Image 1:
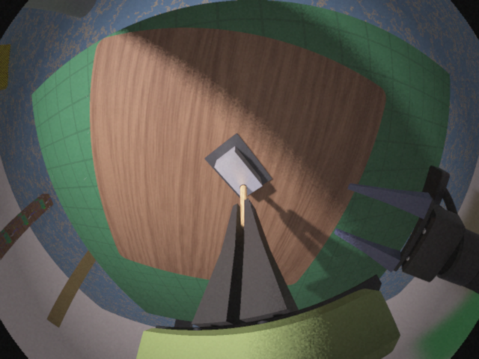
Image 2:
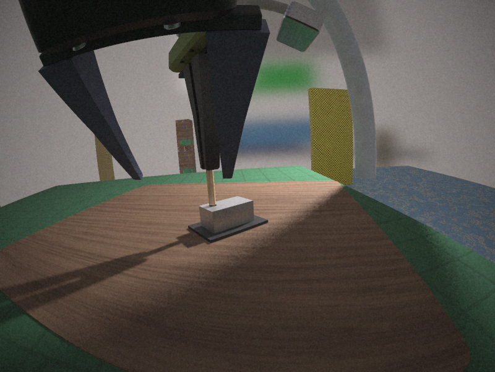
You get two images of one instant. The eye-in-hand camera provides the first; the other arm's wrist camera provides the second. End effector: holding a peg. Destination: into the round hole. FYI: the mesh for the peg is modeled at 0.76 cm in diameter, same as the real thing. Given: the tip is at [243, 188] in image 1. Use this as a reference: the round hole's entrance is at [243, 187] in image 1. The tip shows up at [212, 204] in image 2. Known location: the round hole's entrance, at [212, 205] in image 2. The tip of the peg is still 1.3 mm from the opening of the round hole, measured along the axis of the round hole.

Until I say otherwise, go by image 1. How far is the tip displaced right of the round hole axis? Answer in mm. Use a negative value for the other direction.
-0.1

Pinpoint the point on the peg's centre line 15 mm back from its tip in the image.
[243, 194]

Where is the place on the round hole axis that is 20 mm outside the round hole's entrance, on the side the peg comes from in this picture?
[243, 196]

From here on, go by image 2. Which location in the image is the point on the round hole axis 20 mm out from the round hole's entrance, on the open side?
[210, 187]

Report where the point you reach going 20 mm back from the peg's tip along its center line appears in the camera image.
[210, 186]

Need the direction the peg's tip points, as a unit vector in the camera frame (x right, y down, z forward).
[0.05, 0.97, 0.22]

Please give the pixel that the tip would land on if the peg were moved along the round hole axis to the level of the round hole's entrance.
[212, 205]

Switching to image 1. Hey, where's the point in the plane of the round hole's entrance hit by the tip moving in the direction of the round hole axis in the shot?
[243, 187]
